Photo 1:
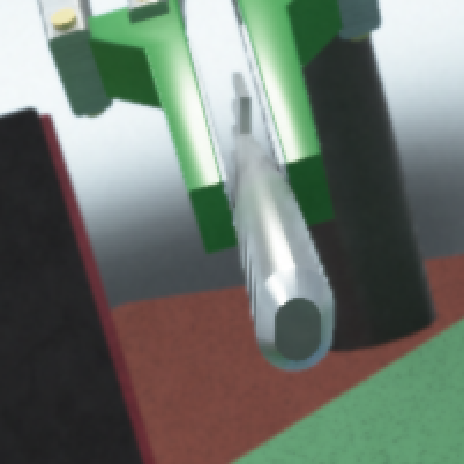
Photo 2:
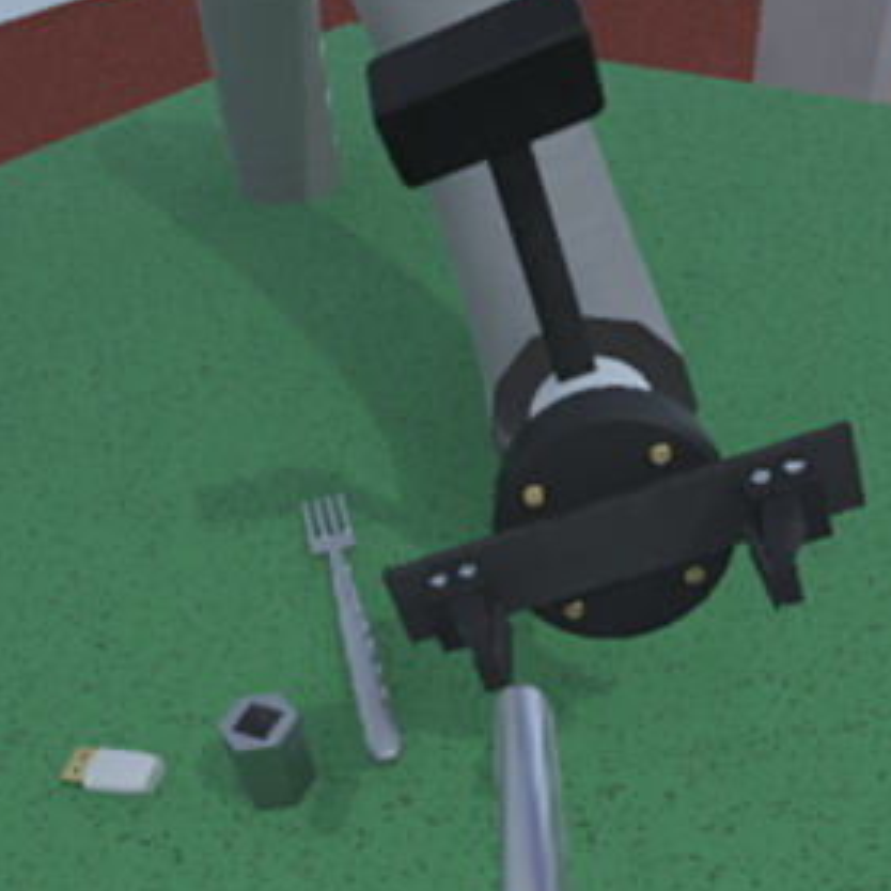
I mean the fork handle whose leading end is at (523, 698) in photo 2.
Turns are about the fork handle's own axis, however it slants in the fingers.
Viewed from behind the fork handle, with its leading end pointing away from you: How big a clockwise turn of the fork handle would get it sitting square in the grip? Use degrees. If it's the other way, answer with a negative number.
15
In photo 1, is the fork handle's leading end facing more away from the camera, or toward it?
toward
